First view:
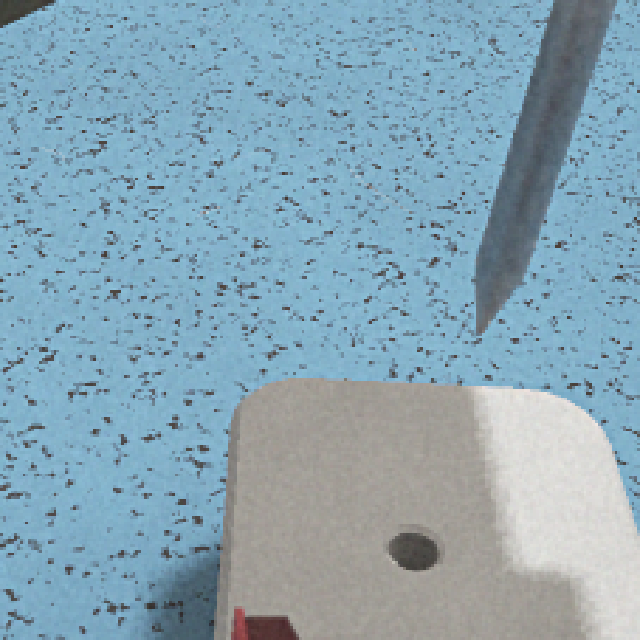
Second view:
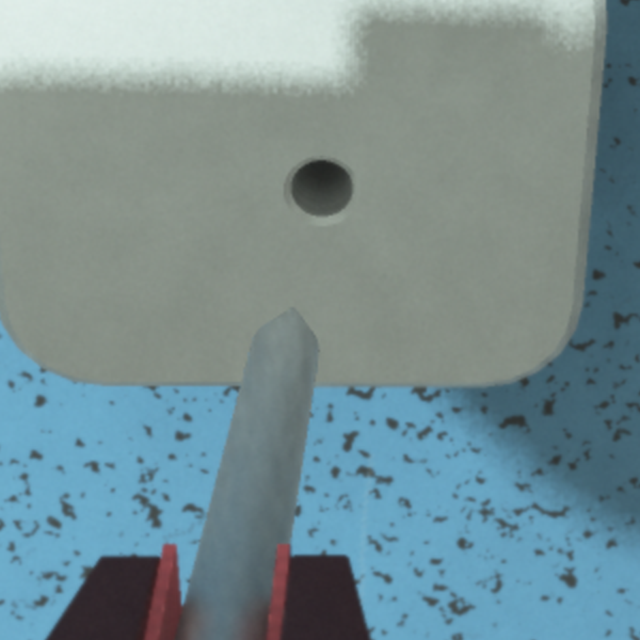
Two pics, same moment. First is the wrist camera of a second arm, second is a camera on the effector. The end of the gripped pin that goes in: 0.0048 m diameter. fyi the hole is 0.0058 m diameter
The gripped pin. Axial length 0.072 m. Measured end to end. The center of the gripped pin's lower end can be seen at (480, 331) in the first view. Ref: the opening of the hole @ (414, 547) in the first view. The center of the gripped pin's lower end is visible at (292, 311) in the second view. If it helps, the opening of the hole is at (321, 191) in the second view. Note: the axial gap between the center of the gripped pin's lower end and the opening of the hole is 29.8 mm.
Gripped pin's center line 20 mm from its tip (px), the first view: (538, 146)
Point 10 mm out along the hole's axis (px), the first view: (426, 484)
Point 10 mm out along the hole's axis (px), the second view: (318, 235)
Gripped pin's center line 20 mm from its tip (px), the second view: (268, 430)
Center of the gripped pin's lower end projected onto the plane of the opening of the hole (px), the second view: (307, 164)
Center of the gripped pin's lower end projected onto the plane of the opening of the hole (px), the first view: (437, 539)

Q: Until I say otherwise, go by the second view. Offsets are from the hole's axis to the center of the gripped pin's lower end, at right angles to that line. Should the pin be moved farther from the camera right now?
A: Yes

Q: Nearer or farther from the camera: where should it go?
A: farther

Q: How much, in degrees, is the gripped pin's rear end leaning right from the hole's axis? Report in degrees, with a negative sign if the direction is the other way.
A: -2

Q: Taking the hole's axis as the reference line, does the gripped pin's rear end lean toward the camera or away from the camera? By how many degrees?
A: 5° toward

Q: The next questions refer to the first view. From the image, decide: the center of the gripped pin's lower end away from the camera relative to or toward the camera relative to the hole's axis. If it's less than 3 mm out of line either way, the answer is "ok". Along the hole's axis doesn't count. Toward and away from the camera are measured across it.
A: ok

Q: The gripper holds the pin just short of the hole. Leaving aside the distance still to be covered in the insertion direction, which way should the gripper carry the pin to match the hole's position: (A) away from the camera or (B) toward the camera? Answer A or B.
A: B
